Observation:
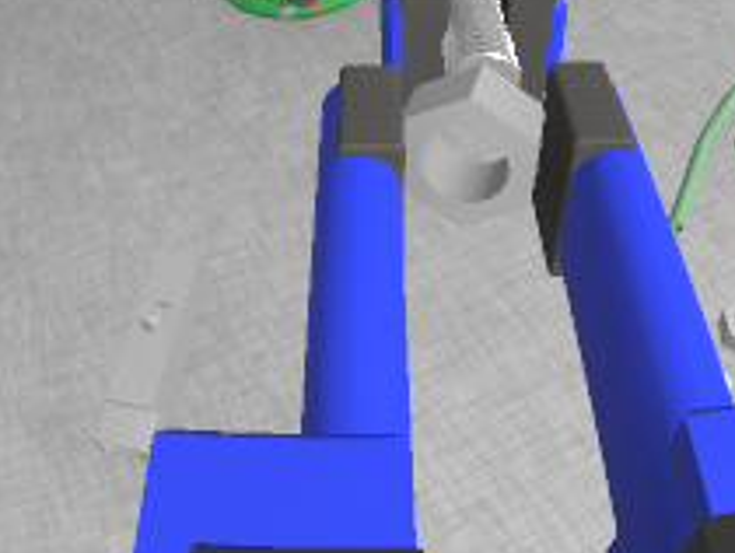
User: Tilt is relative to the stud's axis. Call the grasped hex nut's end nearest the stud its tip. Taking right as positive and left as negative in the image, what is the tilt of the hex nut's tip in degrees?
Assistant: 16°
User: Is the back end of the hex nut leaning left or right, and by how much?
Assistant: Left, 16°
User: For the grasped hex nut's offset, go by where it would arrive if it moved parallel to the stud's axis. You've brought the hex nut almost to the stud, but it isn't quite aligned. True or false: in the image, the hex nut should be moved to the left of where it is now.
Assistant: False
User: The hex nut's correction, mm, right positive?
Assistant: 2.2 mm
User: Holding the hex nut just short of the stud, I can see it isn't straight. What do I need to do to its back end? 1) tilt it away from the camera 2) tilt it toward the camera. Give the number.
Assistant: 1
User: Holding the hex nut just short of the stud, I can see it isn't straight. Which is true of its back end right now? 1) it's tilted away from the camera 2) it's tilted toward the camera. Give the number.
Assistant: 2
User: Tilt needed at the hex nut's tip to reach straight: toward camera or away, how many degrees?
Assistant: Toward, 14°
